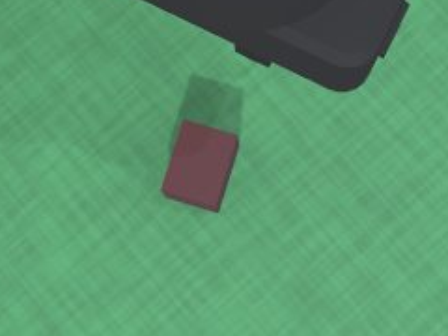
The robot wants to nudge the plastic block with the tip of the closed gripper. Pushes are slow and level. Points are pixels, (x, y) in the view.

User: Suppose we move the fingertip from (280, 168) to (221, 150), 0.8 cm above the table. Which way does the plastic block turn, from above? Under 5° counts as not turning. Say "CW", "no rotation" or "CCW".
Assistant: CCW
